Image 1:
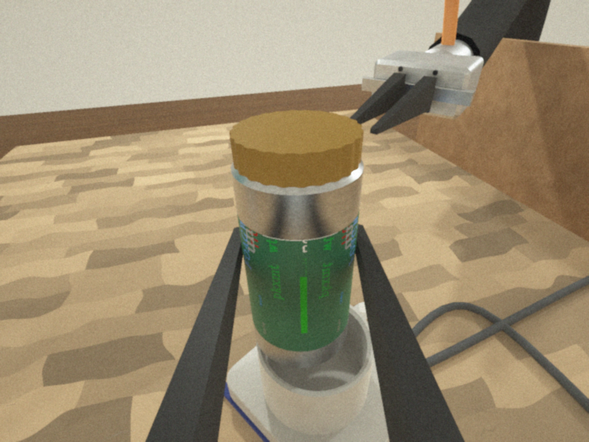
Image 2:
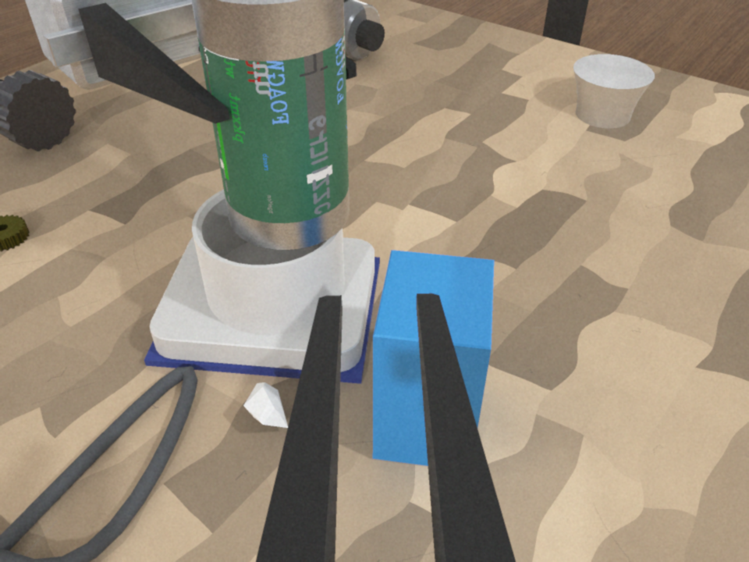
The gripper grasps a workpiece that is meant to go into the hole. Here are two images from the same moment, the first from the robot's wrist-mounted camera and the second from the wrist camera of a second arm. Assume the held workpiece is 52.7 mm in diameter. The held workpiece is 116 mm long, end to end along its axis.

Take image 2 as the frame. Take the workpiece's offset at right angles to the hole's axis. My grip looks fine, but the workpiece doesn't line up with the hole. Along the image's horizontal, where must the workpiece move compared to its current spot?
To the left of it.

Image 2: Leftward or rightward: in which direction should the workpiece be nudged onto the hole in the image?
Leftward
